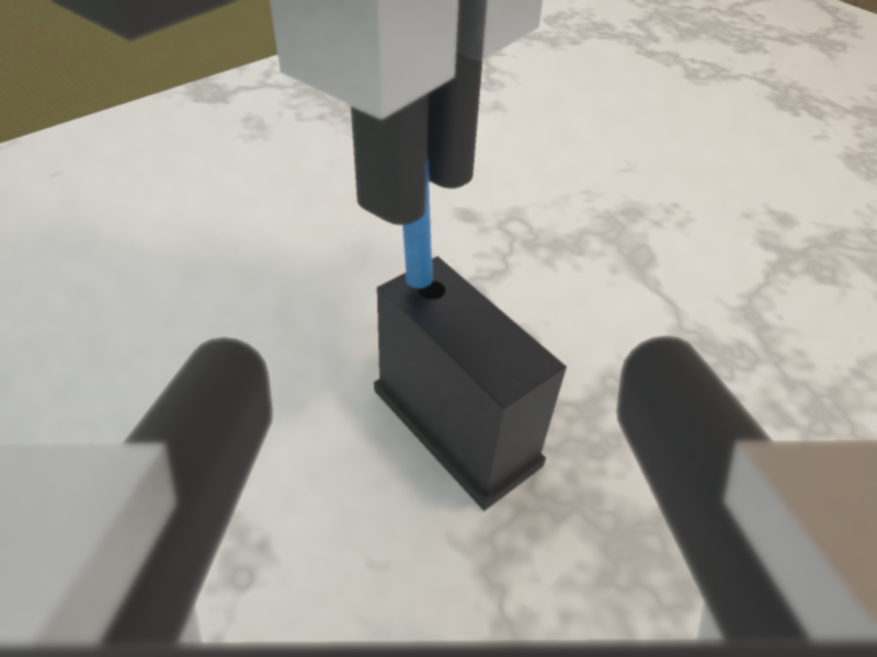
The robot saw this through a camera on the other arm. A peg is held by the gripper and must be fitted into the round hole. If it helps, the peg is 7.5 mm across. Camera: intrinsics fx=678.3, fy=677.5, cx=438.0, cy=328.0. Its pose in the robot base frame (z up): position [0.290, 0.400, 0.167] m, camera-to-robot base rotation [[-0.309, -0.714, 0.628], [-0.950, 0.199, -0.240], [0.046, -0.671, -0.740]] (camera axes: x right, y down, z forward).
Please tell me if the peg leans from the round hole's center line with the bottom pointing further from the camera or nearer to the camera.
Nearer
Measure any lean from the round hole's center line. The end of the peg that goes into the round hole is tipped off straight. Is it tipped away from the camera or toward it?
toward
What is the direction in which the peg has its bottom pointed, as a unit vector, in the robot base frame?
[-0.09, -0.04, -0.99]
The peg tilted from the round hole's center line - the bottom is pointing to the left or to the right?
Right
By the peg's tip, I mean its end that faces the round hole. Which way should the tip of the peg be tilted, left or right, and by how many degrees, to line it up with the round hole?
Left, 4 degrees
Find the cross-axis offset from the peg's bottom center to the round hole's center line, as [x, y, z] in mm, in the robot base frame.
[-1.1, -3.4, 0.0]
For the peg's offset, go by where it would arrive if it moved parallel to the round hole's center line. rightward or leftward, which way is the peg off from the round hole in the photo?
leftward
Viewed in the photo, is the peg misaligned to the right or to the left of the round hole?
Left
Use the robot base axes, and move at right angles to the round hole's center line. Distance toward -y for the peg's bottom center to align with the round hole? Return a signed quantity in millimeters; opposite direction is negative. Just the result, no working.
3
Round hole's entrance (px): (431, 289)
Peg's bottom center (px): (419, 281)
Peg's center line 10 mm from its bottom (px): (418, 252)
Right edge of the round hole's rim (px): (445, 290)
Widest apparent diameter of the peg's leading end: 22 px
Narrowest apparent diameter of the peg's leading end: 14 px
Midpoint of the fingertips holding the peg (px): (416, 189)
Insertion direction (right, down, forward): [-0.05, 0.67, 0.74]
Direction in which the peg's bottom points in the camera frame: [0.02, 0.72, 0.69]
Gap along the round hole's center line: 3 mm
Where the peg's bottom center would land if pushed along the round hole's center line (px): (419, 289)
